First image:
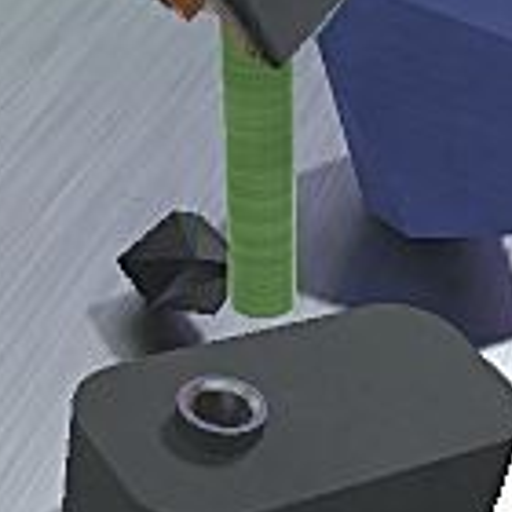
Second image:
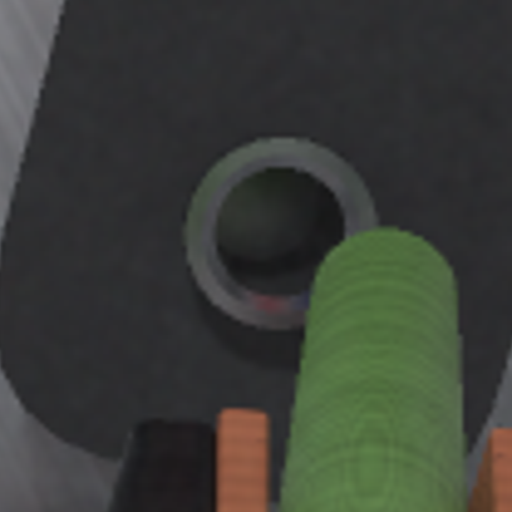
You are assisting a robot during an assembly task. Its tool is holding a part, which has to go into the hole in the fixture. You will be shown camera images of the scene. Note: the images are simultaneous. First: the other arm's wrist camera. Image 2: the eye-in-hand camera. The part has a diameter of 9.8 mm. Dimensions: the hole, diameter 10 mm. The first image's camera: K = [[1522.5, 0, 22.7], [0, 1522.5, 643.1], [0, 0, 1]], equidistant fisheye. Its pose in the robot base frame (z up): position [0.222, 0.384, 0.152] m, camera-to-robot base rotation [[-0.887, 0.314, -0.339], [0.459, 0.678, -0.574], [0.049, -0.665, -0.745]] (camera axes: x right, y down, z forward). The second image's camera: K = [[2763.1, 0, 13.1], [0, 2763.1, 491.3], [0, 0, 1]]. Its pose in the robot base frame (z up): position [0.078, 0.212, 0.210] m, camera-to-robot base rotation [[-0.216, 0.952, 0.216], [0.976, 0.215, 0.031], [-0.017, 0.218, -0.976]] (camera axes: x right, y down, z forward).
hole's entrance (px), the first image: (222, 403)
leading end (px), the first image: (262, 300)
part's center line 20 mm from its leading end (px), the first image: (260, 183)
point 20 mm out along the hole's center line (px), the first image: (240, 302)
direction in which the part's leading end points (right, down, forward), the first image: [0.11, 0.68, 0.72]
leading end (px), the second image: (384, 299)
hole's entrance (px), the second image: (281, 234)
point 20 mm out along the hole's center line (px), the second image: (303, 271)
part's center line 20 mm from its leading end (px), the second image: (379, 380)
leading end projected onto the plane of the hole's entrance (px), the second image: (348, 252)
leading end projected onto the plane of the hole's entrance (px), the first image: (239, 423)

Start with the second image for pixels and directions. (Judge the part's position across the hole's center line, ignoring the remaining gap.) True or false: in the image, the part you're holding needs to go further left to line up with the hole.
True

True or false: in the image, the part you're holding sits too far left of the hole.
False

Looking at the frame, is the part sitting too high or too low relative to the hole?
Too low

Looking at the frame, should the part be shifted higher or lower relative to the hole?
Higher

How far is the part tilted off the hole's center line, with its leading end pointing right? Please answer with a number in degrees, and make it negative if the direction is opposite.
7

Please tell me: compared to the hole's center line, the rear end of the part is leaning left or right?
left

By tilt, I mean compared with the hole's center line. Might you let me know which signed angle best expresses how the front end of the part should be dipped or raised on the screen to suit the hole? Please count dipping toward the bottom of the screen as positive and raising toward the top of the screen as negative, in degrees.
+6°

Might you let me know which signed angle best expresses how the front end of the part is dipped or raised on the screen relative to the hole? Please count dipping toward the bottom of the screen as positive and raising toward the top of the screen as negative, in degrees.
-6°

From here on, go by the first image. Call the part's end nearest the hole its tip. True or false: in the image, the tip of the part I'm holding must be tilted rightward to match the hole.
False
